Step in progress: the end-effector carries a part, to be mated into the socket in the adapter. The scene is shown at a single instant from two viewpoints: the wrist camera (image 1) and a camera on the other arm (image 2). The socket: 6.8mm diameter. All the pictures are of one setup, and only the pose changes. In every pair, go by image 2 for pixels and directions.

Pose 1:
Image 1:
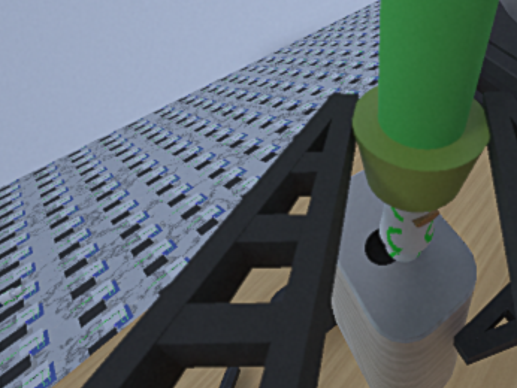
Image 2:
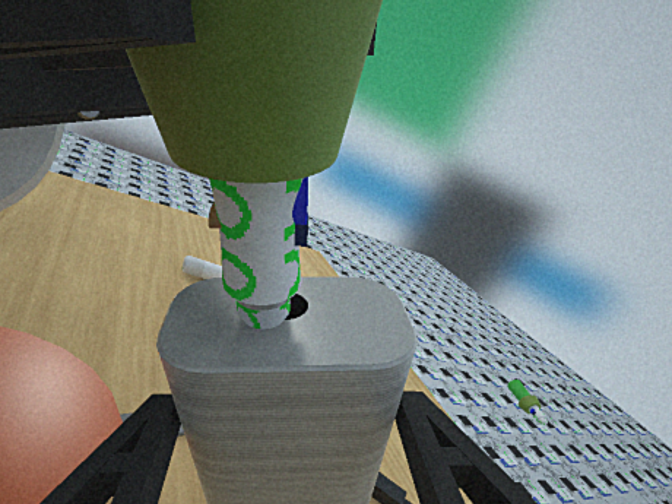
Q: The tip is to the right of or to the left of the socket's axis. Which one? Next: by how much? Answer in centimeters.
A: left, 0.25 cm
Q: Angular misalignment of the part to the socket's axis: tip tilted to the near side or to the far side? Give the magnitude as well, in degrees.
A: far side, 5°
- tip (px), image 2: (264, 314)
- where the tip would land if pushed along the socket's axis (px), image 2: (264, 316)
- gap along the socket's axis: 0.04 cm

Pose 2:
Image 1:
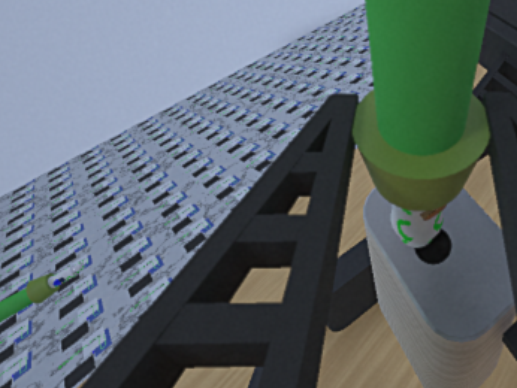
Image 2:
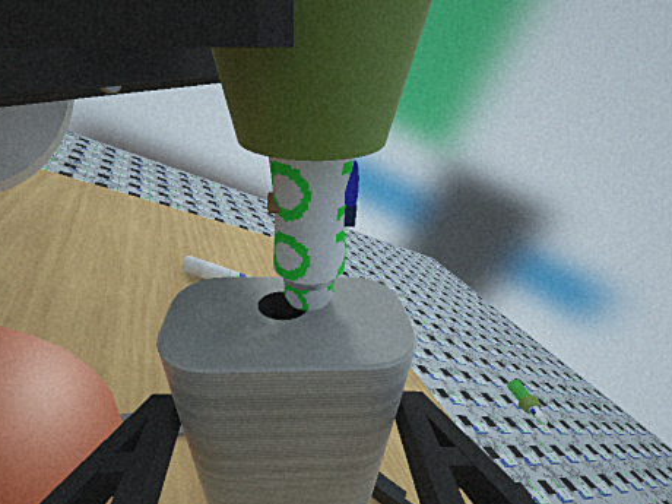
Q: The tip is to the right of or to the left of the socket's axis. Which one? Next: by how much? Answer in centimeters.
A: right, 0.34 cm
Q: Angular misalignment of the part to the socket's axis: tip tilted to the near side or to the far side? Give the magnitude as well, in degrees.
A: far side, 2°
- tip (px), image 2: (308, 298)
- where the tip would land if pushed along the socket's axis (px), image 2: (308, 300)
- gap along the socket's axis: 0.03 cm

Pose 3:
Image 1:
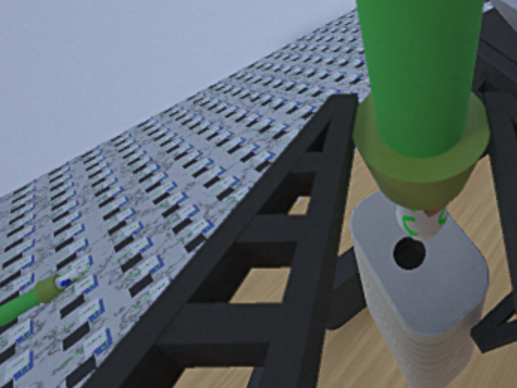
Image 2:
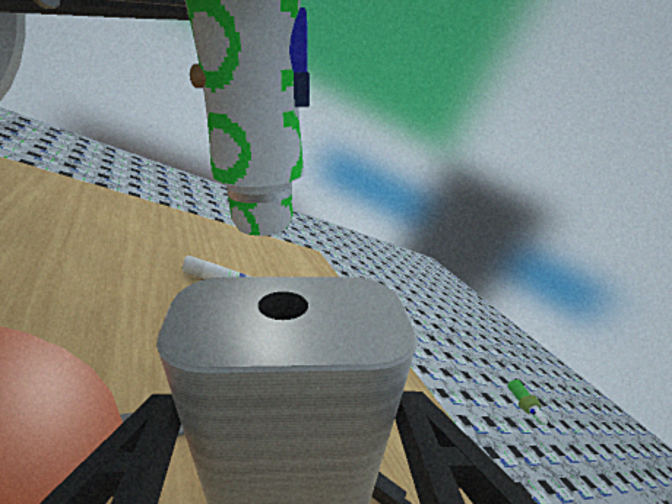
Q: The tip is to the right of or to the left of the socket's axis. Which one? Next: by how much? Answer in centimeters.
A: left, 0.21 cm
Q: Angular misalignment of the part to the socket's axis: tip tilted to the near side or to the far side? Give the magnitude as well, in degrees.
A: near side, 2°
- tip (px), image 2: (263, 225)
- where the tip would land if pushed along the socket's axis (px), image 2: (267, 313)
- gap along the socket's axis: 1.16 cm

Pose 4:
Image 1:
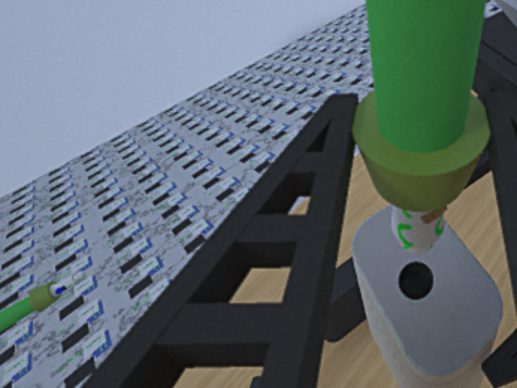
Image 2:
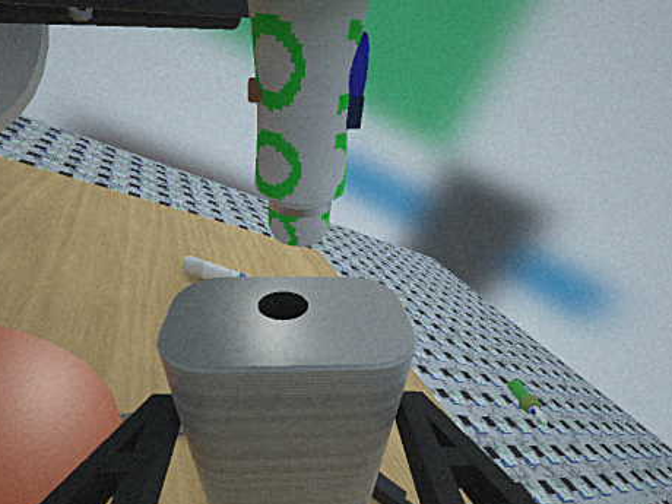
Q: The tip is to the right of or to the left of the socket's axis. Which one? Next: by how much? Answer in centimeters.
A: right, 0.18 cm
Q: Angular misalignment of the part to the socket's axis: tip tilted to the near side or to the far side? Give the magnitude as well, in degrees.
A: far side, 3°
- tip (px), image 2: (298, 234)
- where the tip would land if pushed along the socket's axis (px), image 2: (297, 312)
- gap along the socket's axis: 1.06 cm

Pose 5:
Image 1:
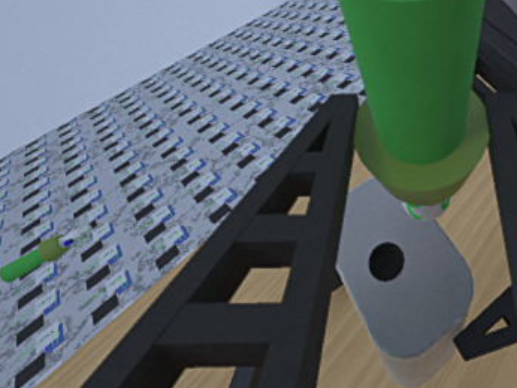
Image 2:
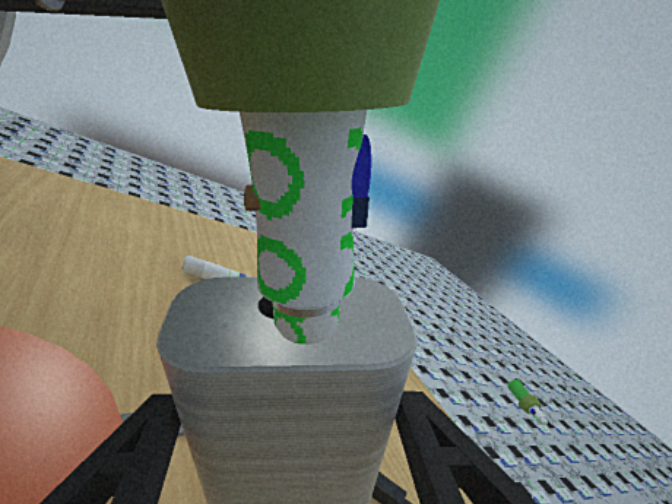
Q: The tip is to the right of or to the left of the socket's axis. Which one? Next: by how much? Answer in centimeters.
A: right, 0.27 cm
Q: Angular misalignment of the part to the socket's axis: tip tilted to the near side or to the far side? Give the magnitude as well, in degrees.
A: near side, 4°
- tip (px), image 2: (306, 328)
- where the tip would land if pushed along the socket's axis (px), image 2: (305, 360)
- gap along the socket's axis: 0.46 cm
